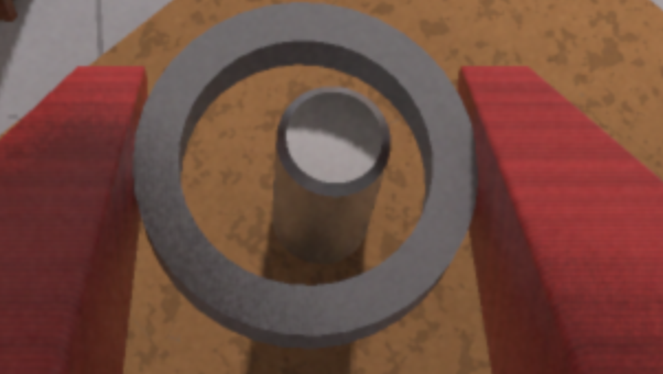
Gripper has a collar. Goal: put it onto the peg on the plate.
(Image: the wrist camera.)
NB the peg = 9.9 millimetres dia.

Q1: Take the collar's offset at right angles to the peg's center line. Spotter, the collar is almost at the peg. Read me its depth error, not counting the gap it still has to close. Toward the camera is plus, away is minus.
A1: +4.0 mm
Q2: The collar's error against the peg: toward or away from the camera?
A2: Toward
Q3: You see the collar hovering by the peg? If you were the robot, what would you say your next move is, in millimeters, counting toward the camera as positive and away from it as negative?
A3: -4.0 mm
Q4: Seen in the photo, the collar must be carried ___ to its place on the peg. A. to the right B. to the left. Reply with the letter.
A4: A
